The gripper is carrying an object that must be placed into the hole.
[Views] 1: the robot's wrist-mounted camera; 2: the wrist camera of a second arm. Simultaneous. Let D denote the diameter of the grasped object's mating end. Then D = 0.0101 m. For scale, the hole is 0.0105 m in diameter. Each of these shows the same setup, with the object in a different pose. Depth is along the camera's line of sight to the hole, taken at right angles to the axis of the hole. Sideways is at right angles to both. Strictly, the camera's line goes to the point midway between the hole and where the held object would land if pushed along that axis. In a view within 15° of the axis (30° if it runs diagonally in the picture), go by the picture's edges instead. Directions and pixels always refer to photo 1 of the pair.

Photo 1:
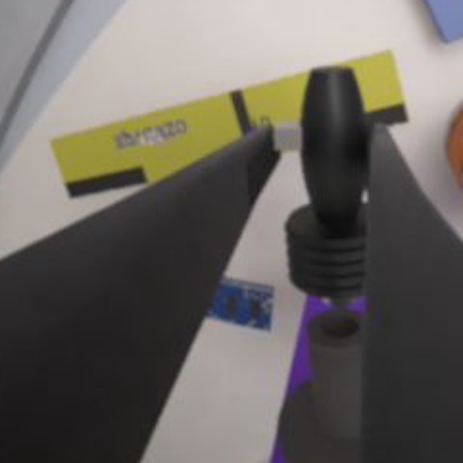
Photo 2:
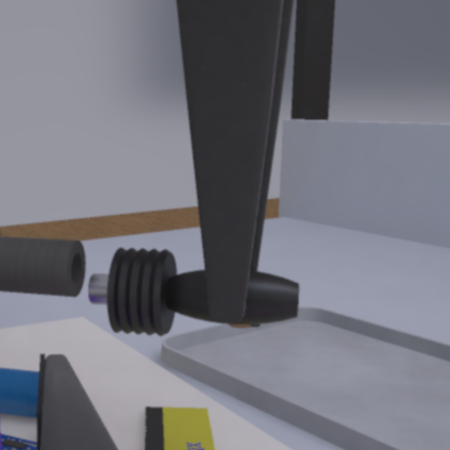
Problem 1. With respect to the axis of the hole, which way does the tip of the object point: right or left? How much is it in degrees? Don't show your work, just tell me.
0°
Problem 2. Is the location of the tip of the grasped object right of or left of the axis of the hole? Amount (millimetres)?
0.8 mm right
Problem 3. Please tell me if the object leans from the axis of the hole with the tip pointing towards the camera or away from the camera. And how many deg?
1° away
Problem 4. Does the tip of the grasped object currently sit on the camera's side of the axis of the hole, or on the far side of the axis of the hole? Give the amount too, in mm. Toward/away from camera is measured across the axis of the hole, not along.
6.2 mm to the far side
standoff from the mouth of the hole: 5.5 mm

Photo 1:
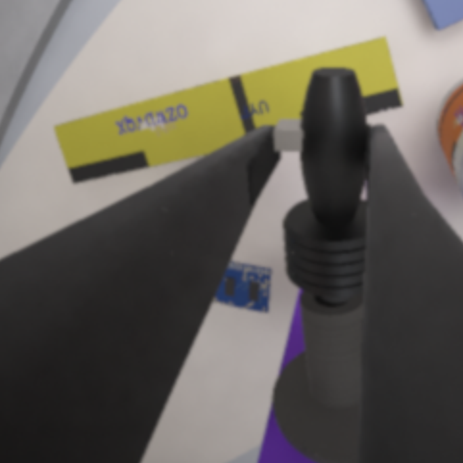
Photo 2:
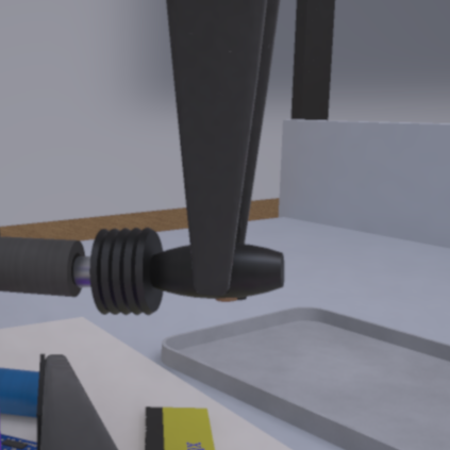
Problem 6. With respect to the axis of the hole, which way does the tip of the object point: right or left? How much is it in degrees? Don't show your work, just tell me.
1° left
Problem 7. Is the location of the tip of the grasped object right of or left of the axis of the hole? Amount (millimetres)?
1.2 mm right
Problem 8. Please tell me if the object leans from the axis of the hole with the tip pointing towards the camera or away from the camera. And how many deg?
5° away
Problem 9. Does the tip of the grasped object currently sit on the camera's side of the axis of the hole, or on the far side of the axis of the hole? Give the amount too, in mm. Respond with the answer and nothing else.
0.6 mm to the far side
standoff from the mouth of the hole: 1.1 mm

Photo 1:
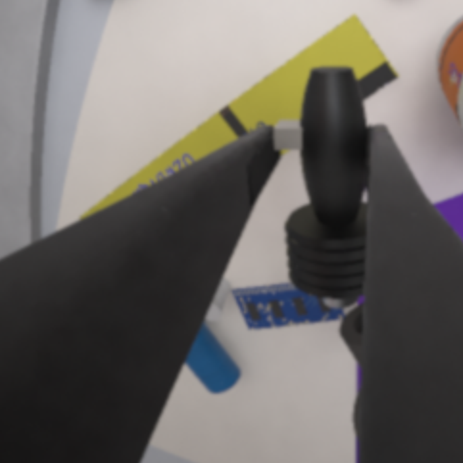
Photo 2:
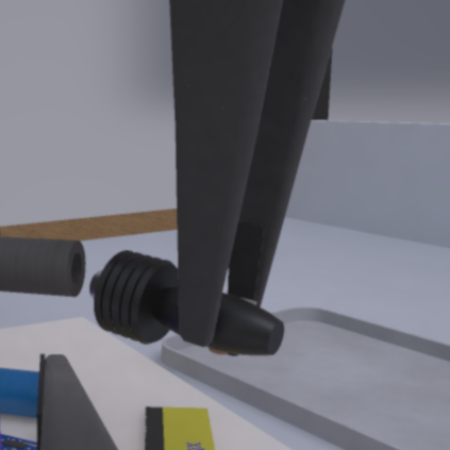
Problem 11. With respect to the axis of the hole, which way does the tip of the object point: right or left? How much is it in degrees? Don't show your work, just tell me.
21° left
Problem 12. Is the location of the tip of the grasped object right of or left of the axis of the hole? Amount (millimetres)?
4.3 mm left
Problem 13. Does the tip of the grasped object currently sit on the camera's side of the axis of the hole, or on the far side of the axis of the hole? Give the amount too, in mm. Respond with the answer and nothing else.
8.5 mm to the far side
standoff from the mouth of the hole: 5.0 mm
